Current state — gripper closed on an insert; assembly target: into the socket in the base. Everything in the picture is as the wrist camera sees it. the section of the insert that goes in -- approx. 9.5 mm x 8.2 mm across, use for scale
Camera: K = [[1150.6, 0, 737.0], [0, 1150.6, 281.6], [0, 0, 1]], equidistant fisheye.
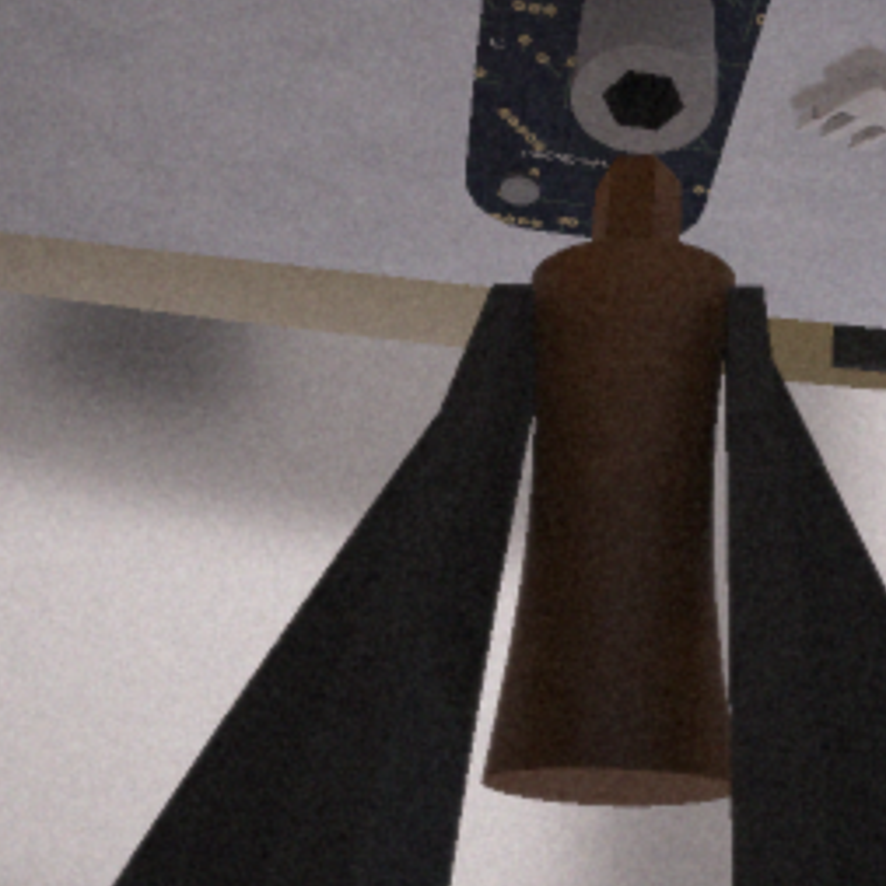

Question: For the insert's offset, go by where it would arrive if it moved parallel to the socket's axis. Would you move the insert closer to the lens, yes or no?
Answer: Yes

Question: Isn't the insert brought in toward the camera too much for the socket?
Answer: No

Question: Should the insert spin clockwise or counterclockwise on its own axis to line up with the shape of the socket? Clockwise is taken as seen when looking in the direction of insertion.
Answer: Clockwise

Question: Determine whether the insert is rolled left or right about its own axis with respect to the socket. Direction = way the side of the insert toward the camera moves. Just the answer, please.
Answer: Left

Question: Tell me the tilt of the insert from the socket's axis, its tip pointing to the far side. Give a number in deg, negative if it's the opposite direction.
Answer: -3

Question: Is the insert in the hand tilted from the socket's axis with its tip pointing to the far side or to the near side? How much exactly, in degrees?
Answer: Near side, 3 degrees

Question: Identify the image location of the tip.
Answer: (639, 176)

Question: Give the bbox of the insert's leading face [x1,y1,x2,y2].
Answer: [606, 154, 672, 196]

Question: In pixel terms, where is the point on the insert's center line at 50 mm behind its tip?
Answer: (616, 608)

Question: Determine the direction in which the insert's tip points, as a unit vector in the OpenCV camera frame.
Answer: [-0.01, -0.80, 0.60]

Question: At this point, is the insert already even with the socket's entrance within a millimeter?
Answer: No

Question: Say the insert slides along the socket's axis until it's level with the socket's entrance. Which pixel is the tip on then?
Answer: (643, 111)

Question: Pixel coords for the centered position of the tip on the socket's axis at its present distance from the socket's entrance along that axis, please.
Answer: (639, 165)

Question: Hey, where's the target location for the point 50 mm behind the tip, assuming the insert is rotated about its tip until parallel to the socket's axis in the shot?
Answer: (621, 597)

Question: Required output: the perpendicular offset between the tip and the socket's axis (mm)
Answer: 1.6 mm
